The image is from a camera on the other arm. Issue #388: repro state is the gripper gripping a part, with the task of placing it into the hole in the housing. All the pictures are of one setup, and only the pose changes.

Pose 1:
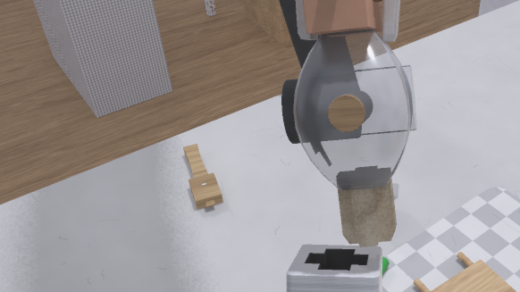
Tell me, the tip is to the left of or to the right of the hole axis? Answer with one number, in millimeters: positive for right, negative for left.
9.7

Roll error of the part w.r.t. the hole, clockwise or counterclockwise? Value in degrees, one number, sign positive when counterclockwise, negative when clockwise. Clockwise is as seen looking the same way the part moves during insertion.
-3

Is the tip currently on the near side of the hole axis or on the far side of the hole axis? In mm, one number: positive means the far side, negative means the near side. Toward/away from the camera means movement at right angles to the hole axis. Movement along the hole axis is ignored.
0.2

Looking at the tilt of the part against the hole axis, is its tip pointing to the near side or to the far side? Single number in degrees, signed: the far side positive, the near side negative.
-1

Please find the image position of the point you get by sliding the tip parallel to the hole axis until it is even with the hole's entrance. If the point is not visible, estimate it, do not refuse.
(370, 258)

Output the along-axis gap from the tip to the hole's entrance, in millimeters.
5.6

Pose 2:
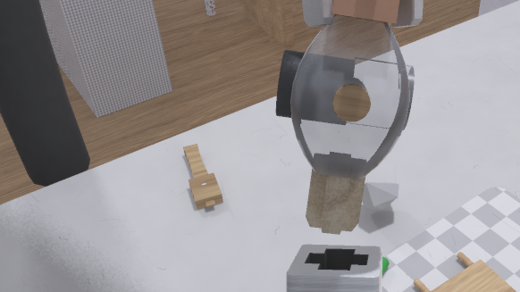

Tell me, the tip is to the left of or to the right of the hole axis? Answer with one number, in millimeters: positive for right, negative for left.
-2.0

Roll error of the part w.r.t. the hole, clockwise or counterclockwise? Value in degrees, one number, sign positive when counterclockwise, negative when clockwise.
7

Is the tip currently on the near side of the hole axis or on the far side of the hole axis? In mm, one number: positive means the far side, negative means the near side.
0.7

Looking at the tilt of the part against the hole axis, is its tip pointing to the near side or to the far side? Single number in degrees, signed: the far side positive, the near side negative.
3

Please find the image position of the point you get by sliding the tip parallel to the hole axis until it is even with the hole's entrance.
(330, 258)

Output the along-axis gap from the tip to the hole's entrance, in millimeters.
9.5

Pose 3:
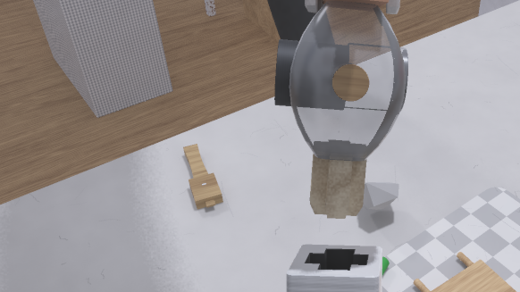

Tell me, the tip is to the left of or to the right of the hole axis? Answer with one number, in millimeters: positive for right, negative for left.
-0.8

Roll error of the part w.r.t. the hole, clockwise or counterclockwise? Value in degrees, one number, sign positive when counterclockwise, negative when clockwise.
9

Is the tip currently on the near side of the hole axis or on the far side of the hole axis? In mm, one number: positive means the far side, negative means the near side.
2.3

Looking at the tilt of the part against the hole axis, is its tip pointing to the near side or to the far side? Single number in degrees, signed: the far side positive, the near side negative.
0

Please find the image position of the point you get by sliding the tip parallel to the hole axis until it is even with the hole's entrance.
(334, 256)

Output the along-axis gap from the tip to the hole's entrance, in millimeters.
13.1

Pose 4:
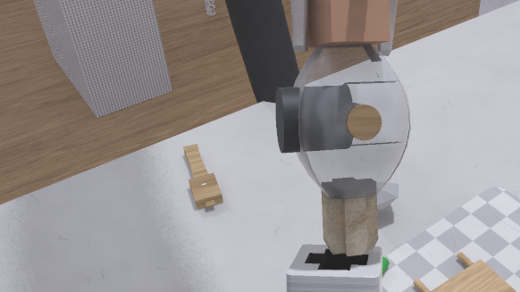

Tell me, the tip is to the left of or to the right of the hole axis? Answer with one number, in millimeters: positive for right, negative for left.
3.9

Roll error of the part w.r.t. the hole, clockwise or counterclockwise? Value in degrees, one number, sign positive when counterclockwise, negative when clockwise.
19

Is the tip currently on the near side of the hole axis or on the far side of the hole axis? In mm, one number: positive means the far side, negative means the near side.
2.9

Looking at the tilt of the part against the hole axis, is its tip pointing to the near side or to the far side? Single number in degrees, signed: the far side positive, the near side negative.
-2

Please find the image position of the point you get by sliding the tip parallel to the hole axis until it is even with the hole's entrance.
(350, 255)

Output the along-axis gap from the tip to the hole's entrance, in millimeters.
1.8

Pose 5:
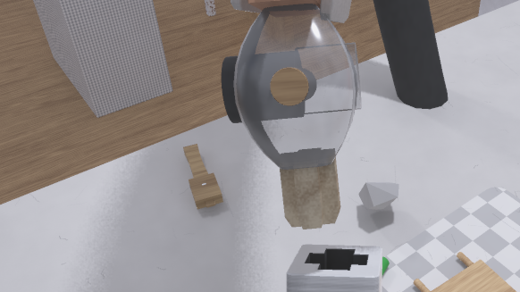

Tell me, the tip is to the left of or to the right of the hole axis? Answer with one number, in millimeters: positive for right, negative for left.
-6.6

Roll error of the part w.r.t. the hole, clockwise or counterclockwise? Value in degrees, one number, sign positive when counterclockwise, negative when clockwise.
3

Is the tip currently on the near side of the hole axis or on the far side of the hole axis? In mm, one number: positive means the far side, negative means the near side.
-2.9

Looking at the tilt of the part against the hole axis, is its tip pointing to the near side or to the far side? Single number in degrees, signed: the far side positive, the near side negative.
-2

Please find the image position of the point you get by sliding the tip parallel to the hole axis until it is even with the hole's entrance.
(314, 262)

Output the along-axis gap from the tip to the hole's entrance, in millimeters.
11.6

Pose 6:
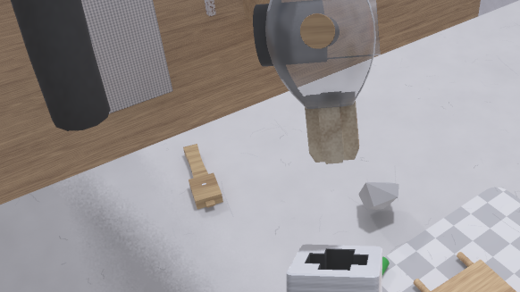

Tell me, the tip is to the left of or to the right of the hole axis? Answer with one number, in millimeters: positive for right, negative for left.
-0.8

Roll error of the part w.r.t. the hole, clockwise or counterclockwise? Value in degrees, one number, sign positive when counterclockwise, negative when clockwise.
3

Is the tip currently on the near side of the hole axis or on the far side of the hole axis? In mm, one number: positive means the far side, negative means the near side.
14.6

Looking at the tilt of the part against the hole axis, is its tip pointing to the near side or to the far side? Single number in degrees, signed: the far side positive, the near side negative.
2

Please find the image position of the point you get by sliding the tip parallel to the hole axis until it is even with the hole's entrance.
(334, 242)

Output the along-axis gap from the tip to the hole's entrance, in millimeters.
26.6

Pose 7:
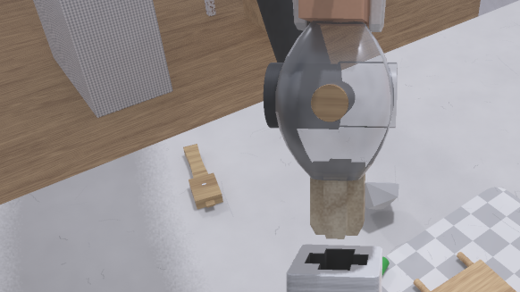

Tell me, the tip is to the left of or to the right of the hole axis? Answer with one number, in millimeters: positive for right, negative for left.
0.0

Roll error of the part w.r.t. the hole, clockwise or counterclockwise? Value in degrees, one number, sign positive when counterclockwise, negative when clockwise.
0

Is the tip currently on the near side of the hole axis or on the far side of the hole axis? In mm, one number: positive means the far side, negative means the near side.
0.0

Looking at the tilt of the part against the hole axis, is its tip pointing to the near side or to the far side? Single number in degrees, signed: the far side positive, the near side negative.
0

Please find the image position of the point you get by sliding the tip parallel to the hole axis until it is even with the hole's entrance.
(337, 258)

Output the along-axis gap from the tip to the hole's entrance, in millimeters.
7.8

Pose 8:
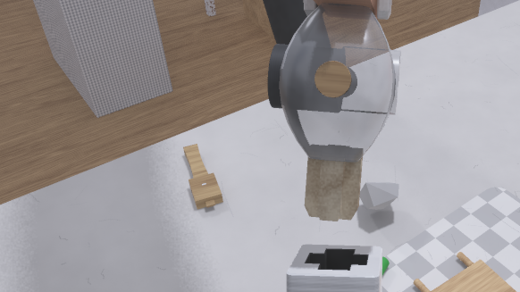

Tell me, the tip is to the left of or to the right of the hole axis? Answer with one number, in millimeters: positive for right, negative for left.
-1.9

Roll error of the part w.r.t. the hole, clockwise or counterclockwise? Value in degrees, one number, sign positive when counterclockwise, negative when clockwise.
0

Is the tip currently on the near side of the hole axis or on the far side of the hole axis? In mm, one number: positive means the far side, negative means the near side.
1.2

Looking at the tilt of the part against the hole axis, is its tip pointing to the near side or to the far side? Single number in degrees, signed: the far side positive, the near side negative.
-4

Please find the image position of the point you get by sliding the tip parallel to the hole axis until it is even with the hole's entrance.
(331, 257)

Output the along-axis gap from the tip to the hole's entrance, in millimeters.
12.2
